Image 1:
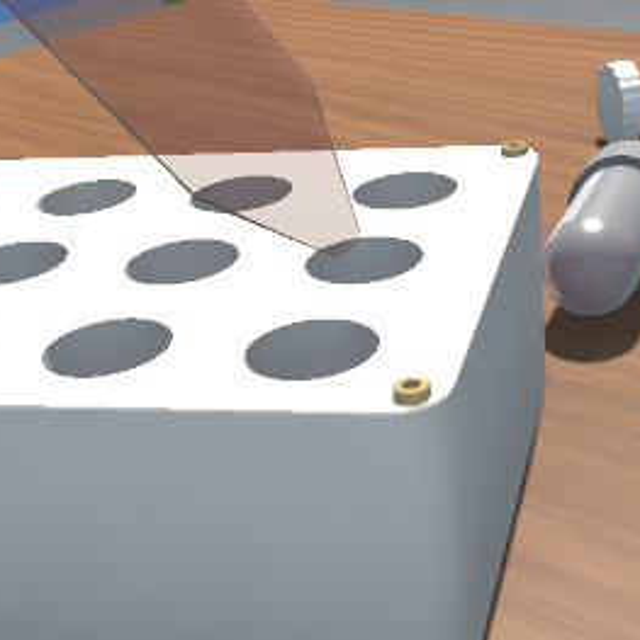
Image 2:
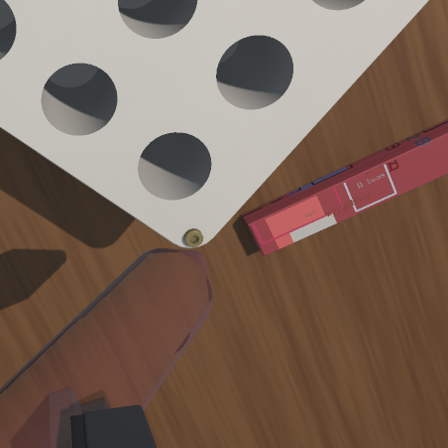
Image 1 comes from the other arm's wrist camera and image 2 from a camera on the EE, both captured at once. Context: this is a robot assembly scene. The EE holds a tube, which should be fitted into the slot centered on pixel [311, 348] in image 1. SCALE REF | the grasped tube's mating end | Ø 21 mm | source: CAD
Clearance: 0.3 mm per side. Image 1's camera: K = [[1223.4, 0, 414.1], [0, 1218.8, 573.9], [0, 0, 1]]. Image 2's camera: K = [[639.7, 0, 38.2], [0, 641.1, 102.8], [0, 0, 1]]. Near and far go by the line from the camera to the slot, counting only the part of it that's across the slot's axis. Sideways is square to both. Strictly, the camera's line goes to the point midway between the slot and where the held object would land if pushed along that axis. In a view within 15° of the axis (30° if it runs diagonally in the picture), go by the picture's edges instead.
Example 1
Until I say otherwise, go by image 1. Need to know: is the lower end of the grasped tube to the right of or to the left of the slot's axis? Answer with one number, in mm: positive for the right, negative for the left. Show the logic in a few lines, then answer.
Tip at x=345, y=243, slot at x=311, y=348
Gap along the axis ≈ 22.3 mm
Pushed straight in, it lands at x=365, y=388
Its miss has a component of 46.9 px to the right
Scale that way ≈ 6.58 px/mm
Offset = 46.9 / 6.58 = 7.1 mm
Answer: 7.1
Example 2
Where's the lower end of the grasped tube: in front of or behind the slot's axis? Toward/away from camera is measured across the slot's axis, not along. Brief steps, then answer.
Image 1: tip at x=345, y=243, slot at x=311, y=348
Image 2: tip at x=195, y=259, slot at x=174, y=166
Let g be the gap along the axis, d the offset away from image 1's camera, and s the offset to the right in image 1
s ≈ 7.1 mm
In image 1 it looks 13.3 mm out along the axis: 0.9 g + 0.43 d - 0.01 s = 13.3
In image 2 it looks 24.4 mm out along the axis: 0.45 g - 0.62 d + 0.64 s = 24.4
Solving: g = 22.4 mm, d = -15.8 mm
Answer: in front
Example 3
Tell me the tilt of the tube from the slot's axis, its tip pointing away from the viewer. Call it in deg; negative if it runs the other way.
6
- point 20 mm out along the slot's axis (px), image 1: x=292, y=225
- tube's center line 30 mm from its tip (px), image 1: x=189, y=70
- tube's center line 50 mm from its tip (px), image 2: x=114, y=354
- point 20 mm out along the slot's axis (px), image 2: x=190, y=197
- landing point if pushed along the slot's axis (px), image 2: x=177, y=219
